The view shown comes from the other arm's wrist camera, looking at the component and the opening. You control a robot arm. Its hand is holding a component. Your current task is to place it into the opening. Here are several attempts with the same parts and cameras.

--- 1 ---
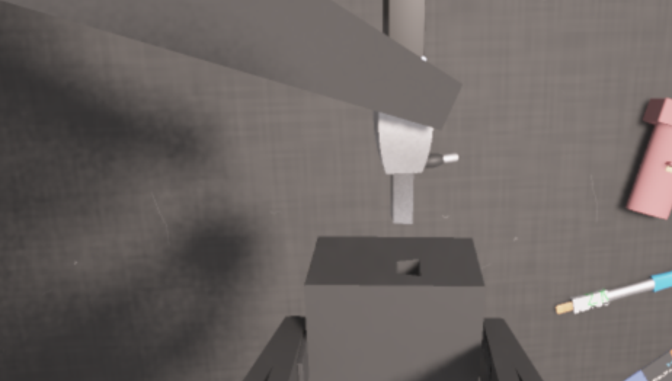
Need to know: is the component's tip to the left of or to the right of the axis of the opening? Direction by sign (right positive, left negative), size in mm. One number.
-1.5
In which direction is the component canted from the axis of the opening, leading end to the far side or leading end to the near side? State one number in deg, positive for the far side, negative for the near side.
0
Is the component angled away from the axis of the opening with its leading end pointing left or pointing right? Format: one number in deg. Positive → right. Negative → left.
0
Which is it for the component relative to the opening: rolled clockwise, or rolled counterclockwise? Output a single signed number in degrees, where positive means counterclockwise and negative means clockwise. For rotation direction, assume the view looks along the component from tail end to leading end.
8
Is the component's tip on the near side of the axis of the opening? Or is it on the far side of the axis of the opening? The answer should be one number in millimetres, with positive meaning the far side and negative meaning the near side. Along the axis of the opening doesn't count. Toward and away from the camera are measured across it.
-0.2
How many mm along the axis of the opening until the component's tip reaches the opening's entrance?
9.4 mm

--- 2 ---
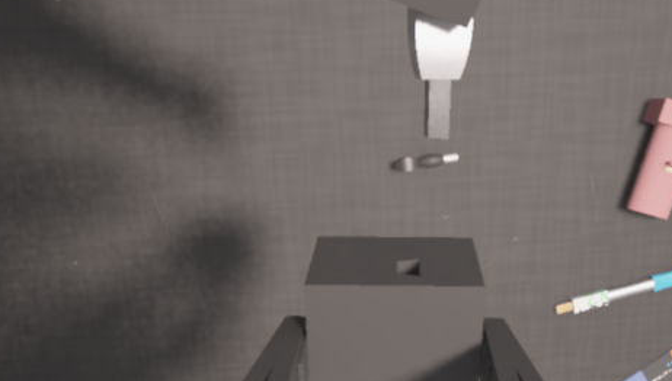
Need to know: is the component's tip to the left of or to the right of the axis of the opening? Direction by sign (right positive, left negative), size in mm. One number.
4.0
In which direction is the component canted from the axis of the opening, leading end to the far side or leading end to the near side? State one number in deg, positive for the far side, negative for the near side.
-8
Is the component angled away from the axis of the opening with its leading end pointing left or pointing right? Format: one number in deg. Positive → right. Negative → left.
0
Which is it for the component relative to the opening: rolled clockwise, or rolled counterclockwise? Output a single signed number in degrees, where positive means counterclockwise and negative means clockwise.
8
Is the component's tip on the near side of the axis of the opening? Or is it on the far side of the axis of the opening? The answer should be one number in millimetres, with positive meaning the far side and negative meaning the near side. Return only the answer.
-0.6
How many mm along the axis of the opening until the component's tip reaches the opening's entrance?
23.9 mm

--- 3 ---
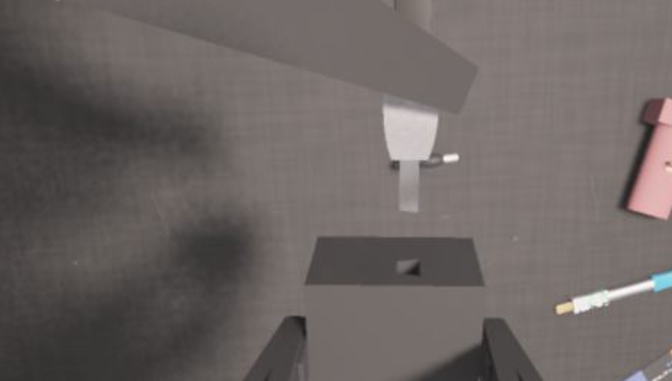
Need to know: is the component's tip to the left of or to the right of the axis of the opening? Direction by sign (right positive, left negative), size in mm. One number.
-0.2
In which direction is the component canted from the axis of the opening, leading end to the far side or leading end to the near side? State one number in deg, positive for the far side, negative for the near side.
0
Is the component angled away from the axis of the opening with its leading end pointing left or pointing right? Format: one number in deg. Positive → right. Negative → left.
0
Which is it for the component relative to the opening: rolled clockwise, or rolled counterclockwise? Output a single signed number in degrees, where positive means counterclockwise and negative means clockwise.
0
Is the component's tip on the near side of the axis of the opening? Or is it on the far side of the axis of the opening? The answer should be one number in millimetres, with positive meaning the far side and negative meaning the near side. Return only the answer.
0.2
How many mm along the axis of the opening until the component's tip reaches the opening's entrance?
11.6 mm

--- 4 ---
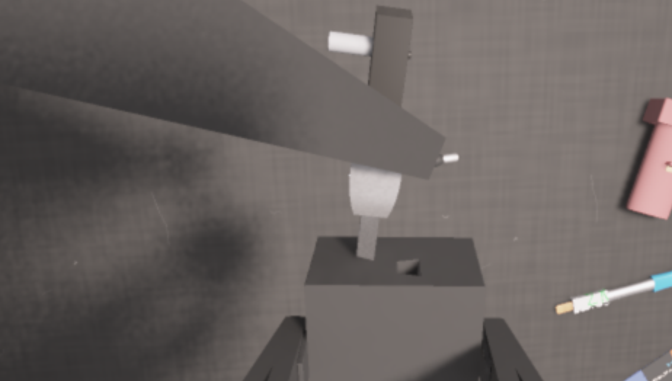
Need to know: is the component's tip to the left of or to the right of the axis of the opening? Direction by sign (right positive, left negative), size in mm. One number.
-8.0
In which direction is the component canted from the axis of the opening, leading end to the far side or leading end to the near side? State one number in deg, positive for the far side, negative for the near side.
7
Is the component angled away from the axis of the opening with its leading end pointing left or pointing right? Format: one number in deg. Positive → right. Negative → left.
-7
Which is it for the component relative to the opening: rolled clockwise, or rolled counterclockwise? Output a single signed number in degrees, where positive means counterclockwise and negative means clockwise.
2
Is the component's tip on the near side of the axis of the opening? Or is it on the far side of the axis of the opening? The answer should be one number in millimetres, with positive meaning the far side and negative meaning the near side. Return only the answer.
5.7
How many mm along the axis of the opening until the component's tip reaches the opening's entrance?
0.7 mm

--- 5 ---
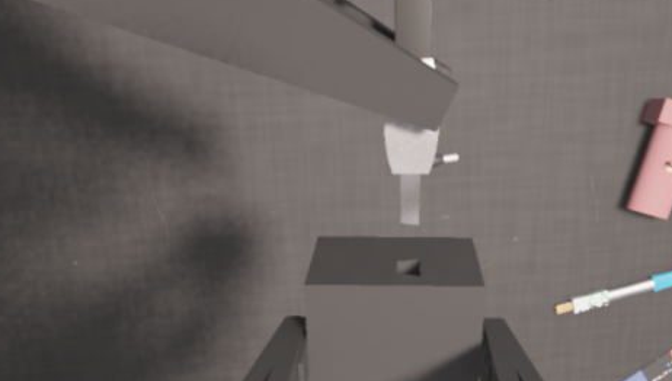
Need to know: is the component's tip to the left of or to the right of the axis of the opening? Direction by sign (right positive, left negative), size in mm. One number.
0.0
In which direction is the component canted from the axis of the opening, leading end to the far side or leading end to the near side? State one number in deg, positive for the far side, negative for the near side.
0
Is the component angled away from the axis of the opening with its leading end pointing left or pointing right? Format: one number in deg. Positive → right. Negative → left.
0
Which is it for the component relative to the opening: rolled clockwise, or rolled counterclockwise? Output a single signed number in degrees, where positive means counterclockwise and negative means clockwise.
0
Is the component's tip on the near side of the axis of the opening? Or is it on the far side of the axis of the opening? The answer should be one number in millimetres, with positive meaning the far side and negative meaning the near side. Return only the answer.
0.0
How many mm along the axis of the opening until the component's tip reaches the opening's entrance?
9.3 mm

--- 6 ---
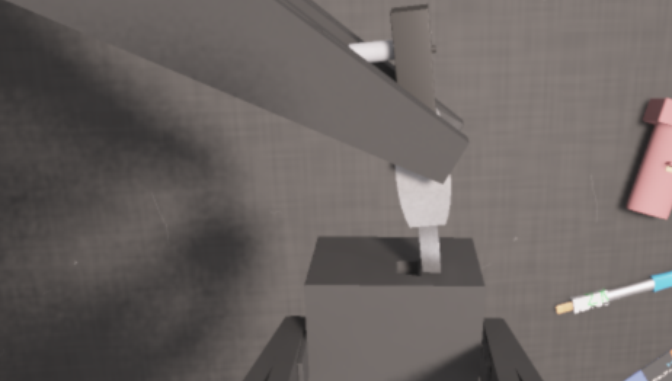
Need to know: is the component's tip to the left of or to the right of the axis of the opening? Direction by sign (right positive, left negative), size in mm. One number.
4.2
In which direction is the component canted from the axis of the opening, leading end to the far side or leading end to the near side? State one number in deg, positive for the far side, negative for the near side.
2
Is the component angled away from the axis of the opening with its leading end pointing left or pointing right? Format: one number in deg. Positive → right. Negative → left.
6
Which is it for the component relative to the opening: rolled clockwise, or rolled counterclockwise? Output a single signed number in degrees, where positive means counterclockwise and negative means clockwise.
-2
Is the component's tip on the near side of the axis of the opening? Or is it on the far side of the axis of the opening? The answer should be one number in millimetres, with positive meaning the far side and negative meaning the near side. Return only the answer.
-1.8
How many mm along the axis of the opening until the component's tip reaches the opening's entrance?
1.2 mm
